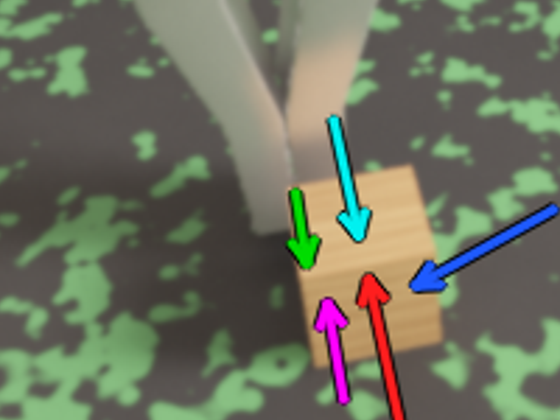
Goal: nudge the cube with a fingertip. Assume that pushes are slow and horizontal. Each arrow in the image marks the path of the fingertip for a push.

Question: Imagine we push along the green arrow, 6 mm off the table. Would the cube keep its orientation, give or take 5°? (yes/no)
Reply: no

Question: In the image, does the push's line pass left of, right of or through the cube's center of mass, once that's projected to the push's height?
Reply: Left of it

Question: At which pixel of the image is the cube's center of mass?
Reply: [364, 264]

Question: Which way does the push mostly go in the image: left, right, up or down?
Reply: down

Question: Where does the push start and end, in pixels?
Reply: From [295, 192] to [306, 263]
